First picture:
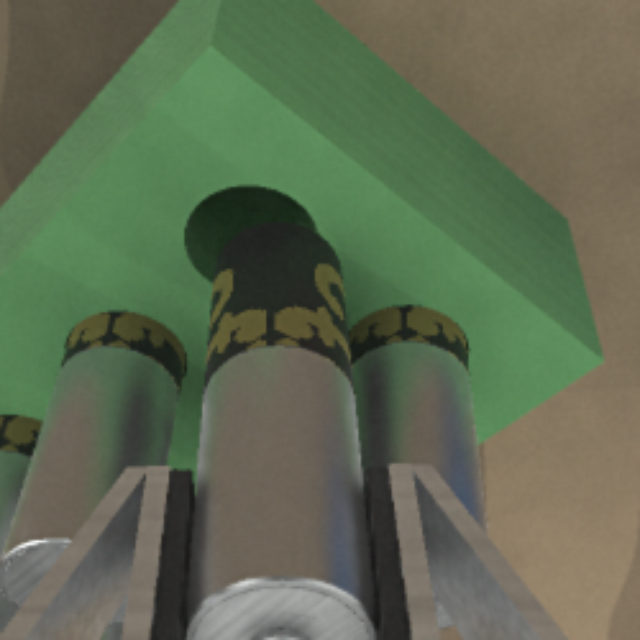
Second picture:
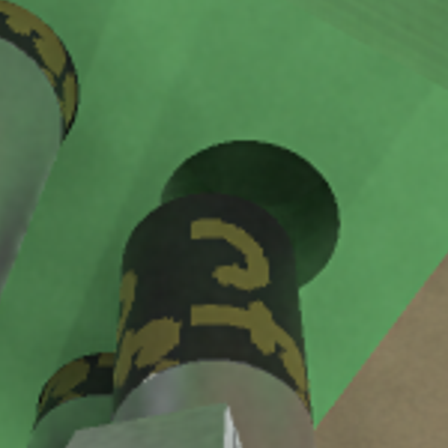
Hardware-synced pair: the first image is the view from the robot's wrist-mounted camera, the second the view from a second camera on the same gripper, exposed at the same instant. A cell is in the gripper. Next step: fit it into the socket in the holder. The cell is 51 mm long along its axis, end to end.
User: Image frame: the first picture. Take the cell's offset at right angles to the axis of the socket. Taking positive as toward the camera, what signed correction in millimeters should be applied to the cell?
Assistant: +3.6 mm
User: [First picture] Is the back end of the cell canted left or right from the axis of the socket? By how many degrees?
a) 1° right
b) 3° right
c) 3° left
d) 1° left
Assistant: b
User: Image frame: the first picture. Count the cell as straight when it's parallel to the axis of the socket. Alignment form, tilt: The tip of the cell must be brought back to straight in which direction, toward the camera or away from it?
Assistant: The tip must be brought back 5° toward the camera.
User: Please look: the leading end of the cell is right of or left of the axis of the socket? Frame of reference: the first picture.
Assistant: right
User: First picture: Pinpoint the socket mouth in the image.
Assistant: (251, 242)
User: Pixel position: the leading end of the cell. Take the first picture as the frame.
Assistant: (277, 276)
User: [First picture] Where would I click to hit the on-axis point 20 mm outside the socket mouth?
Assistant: (235, 366)
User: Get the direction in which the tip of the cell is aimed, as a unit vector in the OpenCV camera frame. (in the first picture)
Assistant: [0.00, -0.56, 0.83]
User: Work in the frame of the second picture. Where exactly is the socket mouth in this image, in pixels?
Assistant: (248, 223)
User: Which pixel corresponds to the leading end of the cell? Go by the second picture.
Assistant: (208, 265)
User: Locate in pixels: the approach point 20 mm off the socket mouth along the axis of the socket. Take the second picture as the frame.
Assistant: (229, 361)
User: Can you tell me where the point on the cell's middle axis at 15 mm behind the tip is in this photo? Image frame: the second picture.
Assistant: (210, 376)
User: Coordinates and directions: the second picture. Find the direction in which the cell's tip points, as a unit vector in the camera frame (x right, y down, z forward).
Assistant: [0.00, -0.56, 0.83]
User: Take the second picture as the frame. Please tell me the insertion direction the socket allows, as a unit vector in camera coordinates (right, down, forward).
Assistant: [0.10, -0.53, 0.84]
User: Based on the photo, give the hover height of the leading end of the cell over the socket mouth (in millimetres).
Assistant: 0.8 mm
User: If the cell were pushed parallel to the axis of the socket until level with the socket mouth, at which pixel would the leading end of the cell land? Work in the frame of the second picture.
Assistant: (209, 260)
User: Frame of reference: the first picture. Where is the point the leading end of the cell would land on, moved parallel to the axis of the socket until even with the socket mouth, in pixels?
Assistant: (278, 271)
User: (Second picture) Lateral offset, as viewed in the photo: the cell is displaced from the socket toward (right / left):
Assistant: Left
